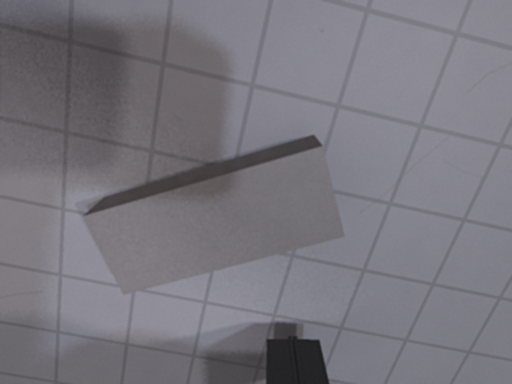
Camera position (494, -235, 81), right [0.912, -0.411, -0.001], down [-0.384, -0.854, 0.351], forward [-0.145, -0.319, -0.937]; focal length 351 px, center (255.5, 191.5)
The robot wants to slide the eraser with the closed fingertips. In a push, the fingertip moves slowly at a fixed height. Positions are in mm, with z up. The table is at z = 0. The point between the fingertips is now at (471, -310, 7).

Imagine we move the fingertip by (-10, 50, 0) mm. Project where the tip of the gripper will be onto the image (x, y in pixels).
(172, 226)

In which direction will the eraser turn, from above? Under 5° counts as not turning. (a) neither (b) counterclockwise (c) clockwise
c
